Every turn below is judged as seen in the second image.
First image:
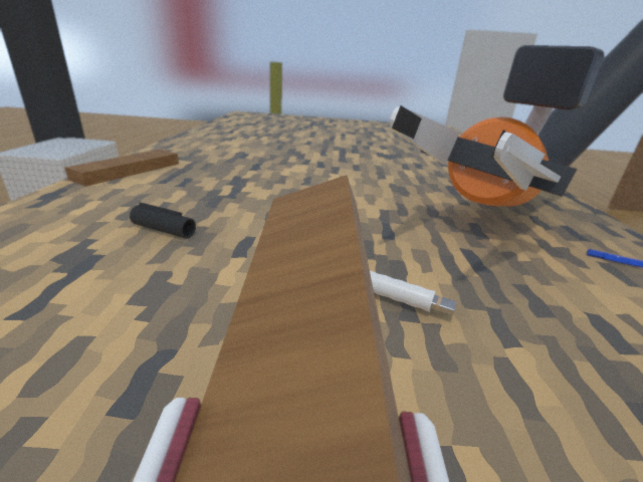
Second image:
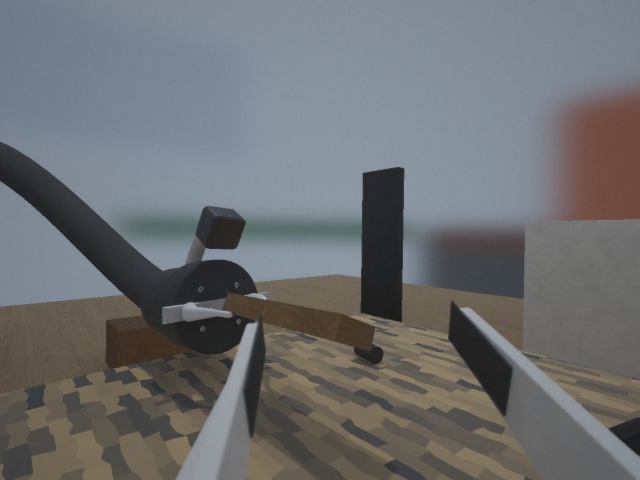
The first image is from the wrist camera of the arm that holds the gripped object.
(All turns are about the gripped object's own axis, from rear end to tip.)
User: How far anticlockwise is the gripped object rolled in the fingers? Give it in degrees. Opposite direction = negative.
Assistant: -23.3

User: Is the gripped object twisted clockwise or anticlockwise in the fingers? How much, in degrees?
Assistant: clockwise, 23.3°

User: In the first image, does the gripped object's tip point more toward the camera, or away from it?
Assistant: away

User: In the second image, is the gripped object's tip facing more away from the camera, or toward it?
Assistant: toward
